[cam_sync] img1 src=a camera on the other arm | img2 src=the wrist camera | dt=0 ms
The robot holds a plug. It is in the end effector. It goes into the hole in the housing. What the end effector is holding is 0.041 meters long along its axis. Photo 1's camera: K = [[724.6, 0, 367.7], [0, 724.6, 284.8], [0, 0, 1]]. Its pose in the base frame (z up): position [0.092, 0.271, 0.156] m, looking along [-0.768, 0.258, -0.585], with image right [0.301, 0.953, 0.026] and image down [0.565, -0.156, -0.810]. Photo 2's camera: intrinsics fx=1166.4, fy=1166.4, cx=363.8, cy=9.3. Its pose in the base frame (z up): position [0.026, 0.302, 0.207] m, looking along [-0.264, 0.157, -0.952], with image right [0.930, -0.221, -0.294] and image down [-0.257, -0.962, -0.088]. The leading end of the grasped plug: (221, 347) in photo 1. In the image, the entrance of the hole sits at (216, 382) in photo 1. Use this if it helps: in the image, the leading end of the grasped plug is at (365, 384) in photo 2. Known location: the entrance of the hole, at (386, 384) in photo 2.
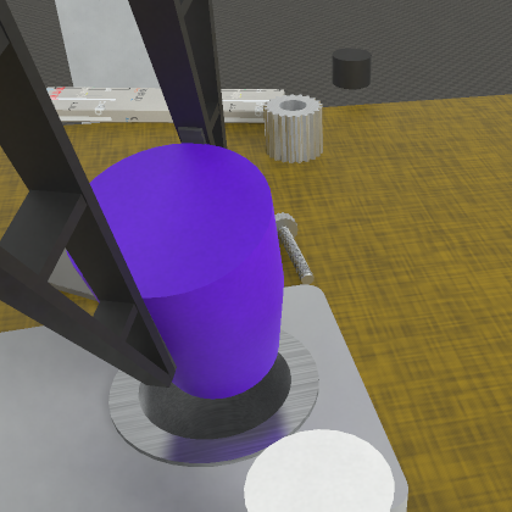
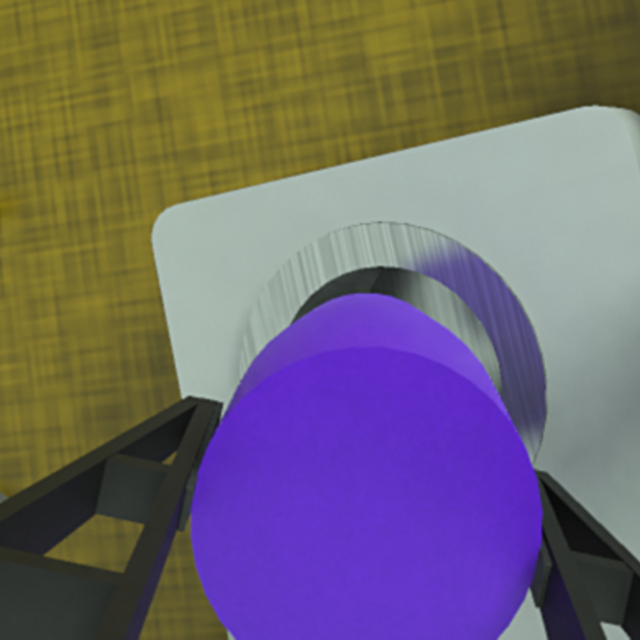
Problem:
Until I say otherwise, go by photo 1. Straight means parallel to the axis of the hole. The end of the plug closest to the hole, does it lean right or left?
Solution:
It leans right.

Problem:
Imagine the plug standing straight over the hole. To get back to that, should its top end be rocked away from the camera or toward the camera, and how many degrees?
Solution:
Away from the camera, 16.0 degrees.

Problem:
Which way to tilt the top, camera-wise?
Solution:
Away from the camera.
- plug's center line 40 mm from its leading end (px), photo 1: (171, 219)
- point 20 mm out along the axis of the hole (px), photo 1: (206, 310)
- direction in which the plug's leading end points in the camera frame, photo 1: [0.05, 0.60, 0.80]
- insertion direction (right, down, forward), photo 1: [-0.03, 0.81, 0.59]
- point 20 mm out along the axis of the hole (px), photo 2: (341, 419)
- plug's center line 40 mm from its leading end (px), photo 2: (366, 516)
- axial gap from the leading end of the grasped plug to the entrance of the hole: 10.1 mm
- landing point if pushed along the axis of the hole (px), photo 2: (386, 369)
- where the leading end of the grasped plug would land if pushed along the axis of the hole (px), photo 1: (225, 382)
